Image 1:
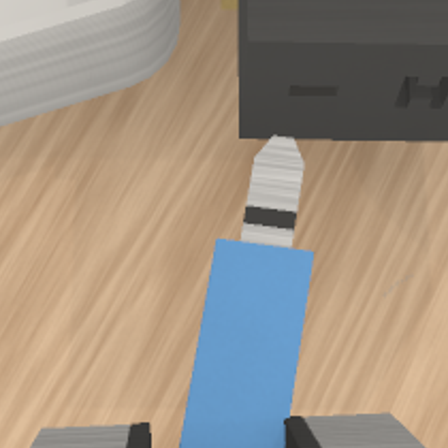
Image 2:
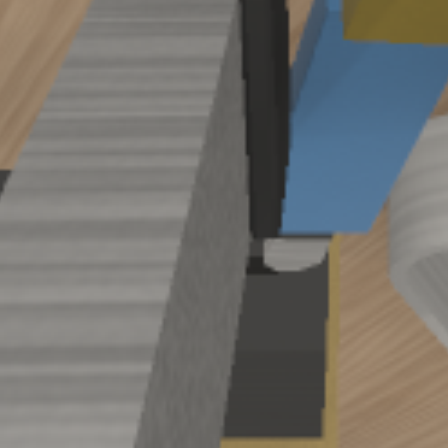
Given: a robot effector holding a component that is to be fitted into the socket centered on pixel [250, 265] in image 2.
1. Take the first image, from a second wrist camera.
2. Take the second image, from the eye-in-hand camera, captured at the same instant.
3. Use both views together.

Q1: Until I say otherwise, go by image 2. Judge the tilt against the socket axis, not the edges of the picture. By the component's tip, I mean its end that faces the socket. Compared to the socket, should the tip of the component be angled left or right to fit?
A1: Right.

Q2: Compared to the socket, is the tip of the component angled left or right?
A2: Left.

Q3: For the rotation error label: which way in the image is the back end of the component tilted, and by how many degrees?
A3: Right, 9°

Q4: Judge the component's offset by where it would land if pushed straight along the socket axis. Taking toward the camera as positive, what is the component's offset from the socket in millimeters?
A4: 4.3 mm

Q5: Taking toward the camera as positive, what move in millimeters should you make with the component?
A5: -4.3 mm

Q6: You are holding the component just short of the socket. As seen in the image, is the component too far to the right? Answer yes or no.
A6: Yes

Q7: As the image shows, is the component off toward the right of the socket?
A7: Yes
